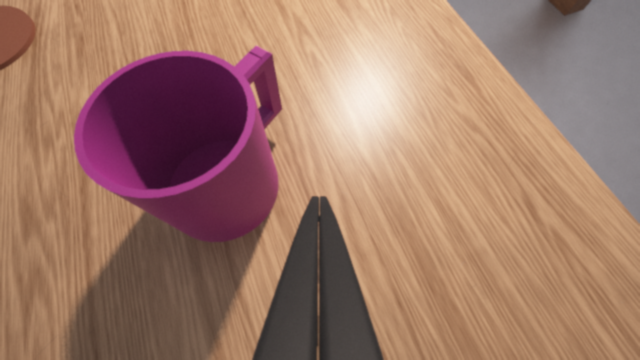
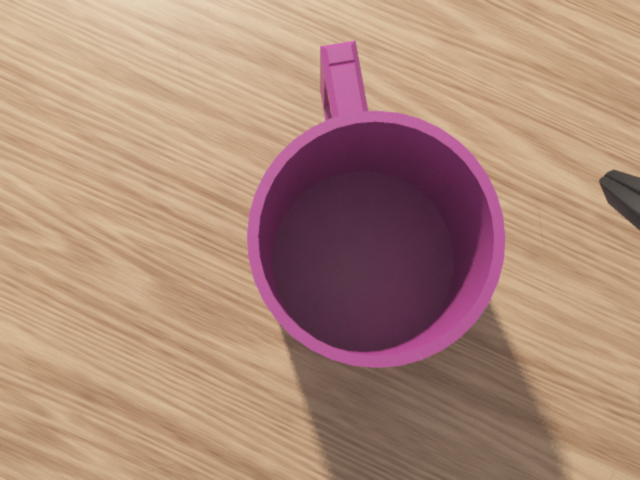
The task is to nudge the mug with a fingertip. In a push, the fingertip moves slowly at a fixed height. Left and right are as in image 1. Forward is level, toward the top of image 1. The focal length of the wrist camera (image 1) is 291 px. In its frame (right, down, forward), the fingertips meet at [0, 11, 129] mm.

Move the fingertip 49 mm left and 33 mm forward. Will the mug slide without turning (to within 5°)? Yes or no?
Yes

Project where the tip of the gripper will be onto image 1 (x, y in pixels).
[219, 141]
